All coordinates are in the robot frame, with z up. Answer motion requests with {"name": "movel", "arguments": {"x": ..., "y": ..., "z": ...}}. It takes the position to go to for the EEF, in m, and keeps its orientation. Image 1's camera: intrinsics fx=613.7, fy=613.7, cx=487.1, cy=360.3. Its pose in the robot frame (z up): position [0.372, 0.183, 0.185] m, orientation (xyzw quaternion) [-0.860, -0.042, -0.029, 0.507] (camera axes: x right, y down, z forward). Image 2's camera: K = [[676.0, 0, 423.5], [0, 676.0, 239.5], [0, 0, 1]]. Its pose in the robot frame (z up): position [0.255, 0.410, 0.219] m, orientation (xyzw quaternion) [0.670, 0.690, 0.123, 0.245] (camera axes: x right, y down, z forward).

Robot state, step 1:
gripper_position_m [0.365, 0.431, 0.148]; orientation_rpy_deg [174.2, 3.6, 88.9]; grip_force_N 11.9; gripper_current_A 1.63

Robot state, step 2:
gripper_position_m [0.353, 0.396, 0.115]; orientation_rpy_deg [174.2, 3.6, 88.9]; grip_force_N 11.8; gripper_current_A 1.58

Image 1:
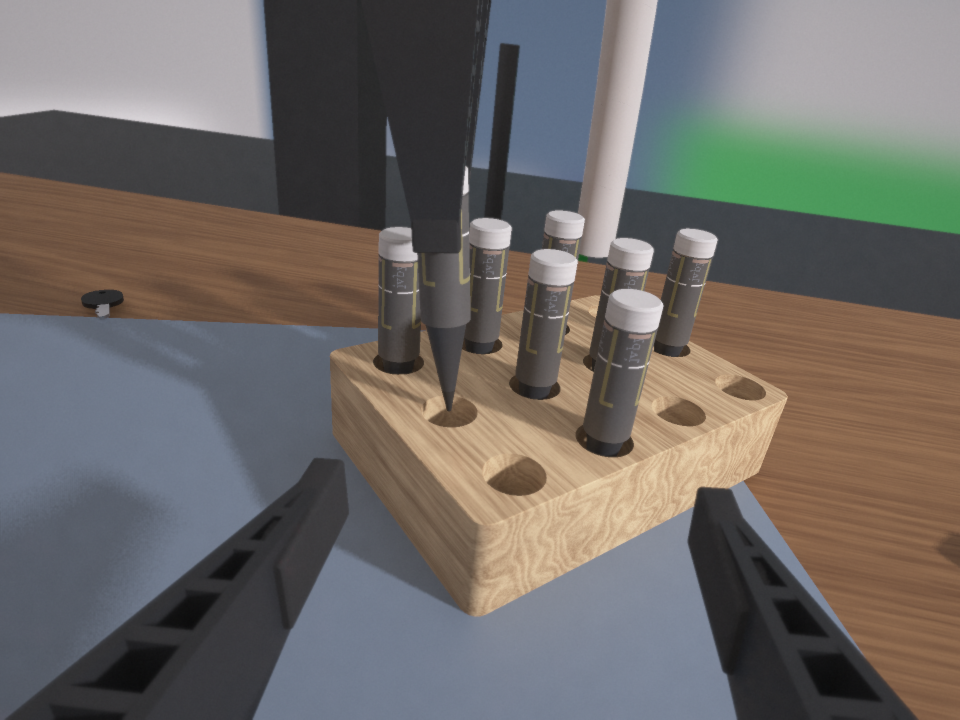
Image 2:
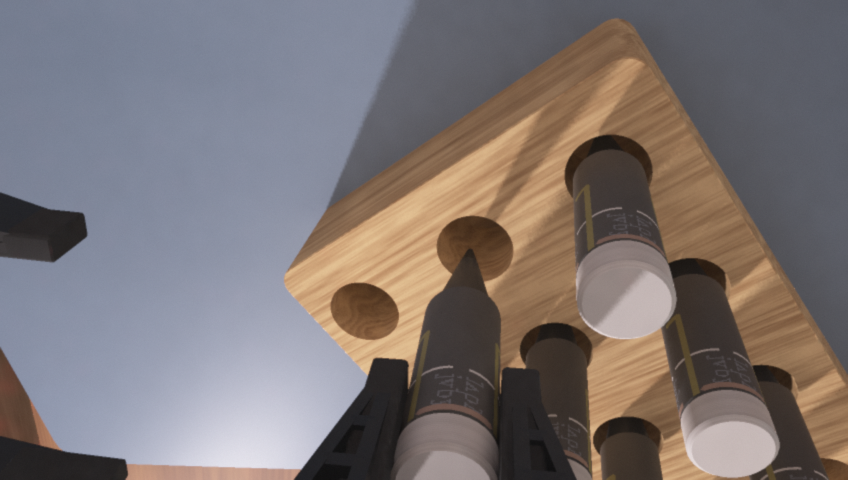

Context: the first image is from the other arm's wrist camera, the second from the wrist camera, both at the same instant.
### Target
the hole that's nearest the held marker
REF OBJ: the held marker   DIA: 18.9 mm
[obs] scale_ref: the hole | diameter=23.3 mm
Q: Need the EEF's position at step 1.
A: [0.365, 0.431, 0.148]
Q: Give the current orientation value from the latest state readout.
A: [174.2, 3.6, 88.9]
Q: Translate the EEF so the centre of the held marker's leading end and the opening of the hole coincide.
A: {"name": "movel", "arguments": {"x": 0.353, "y": 0.397, "z": 0.114}}
